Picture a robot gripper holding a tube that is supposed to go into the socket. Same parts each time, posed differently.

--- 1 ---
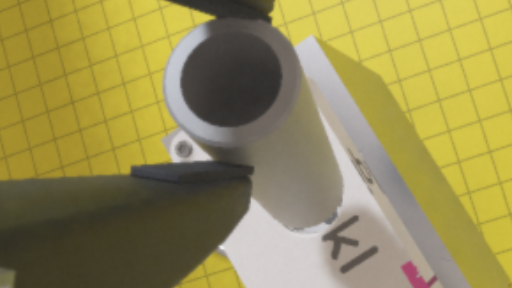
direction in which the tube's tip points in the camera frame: [0.02, 0.27, 0.96]

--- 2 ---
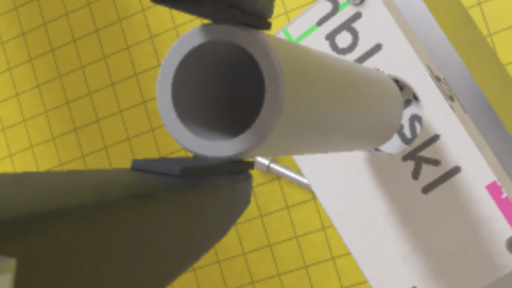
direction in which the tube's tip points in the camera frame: [0.23, 0.00, 0.97]

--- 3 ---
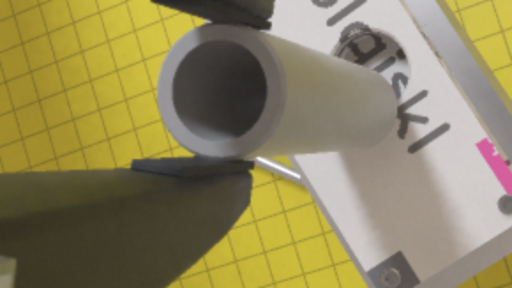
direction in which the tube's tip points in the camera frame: [0.21, 0.00, 0.98]

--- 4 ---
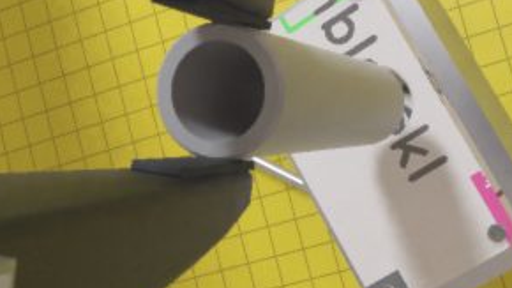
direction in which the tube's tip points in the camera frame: [0.23, -0.01, 0.97]

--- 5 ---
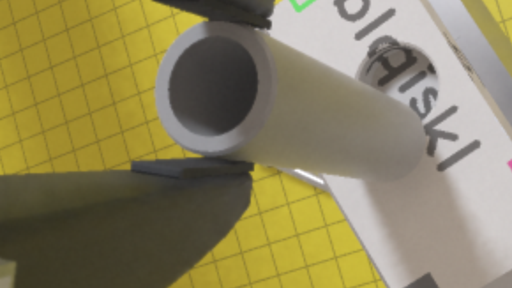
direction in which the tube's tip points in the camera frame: [0.31, 0.11, 0.95]
